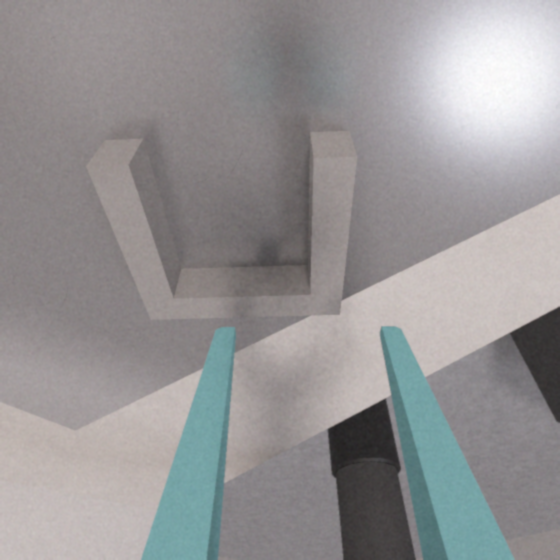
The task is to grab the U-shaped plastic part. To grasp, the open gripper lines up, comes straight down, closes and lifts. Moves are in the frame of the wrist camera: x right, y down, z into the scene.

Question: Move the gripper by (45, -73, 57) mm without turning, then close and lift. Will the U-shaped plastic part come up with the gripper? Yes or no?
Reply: No

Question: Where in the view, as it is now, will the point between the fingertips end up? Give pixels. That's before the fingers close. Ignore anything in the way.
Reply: (383, 179)

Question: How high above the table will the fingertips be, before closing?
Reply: 17 mm
